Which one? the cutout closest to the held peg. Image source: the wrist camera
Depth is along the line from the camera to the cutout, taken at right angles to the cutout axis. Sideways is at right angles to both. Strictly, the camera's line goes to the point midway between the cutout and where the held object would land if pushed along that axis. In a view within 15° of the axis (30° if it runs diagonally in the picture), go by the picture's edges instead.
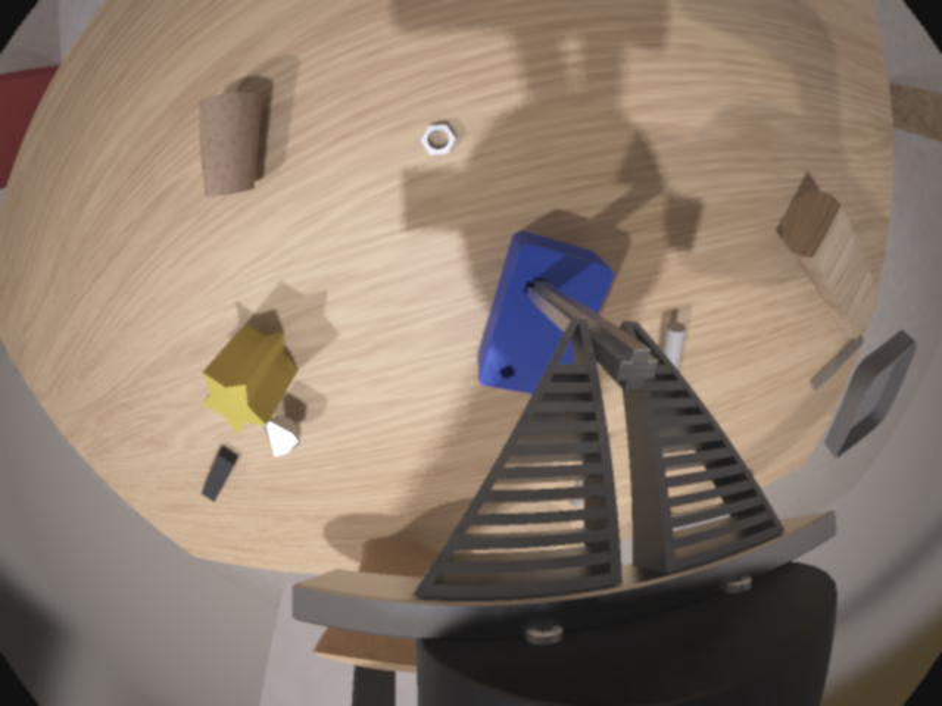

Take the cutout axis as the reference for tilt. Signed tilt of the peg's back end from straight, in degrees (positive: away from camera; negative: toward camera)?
-9°

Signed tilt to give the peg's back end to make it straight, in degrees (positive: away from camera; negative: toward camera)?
+9°

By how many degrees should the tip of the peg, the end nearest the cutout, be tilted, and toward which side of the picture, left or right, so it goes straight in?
10° to the right

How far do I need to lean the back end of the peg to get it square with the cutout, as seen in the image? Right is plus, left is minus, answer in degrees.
-10°

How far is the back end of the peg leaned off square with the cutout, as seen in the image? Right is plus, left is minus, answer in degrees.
10°

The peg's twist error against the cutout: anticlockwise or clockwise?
The twist error is anticlockwise.

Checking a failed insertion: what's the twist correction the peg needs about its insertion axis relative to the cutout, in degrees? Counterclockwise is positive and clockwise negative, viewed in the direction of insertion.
-12°

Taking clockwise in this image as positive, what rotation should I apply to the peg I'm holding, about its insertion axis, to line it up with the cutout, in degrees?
+12°
